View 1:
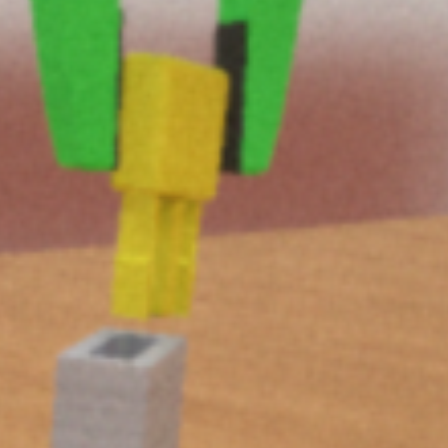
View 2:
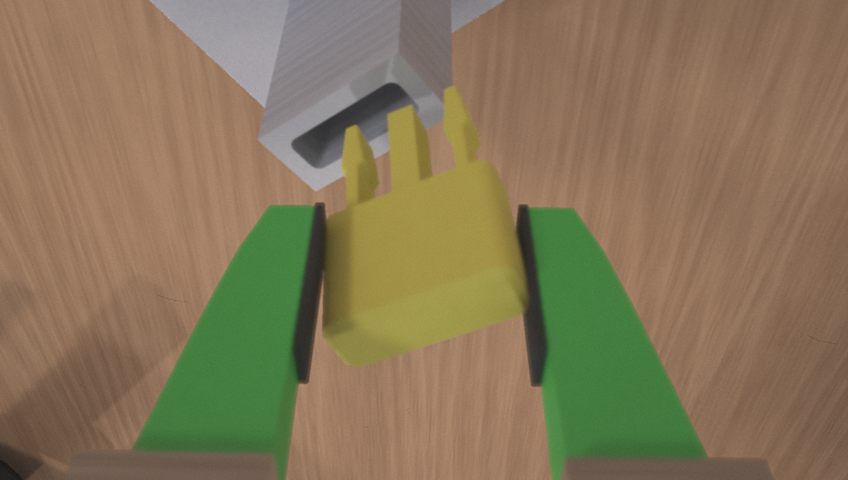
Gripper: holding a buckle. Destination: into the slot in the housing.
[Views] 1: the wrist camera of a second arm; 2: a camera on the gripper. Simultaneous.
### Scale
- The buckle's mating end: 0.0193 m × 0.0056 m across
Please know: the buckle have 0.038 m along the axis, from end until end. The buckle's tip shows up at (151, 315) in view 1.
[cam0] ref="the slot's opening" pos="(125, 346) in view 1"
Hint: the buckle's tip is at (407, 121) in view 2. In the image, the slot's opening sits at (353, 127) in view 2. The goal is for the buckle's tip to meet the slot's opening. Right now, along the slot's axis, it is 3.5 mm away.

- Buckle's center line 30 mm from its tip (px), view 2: (421, 271)
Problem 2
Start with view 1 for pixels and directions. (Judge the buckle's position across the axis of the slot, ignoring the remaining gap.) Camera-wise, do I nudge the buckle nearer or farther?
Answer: nearer
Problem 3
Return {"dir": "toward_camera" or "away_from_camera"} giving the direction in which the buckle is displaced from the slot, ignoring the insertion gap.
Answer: {"dir": "away_from_camera"}
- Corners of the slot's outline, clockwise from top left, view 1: (84, 354), (118, 332), (163, 338), (132, 360)
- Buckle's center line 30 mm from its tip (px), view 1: (172, 118)
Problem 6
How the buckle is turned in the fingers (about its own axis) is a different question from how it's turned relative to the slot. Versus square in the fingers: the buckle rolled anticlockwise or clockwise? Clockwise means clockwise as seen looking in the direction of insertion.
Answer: Anticlockwise
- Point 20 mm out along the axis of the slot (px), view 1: (135, 212)
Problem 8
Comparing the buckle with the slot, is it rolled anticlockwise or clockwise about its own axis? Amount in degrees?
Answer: Clockwise, 12.8 degrees
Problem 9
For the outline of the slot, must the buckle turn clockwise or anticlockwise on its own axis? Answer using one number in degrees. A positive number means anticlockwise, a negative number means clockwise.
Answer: +12.8
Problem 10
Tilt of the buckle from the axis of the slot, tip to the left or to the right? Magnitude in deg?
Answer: Left, 1.6 degrees
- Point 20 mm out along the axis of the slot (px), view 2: (343, 222)
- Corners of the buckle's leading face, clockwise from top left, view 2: (345, 129), (455, 84), (470, 114), (361, 156)
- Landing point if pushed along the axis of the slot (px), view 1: (149, 338)
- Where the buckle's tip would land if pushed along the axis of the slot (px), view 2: (408, 106)
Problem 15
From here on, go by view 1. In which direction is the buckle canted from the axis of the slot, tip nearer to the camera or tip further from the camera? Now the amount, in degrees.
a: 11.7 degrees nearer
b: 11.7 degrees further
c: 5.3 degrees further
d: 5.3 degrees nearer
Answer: d
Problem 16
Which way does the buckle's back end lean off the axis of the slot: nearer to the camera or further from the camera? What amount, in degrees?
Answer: Further, 5.3 degrees
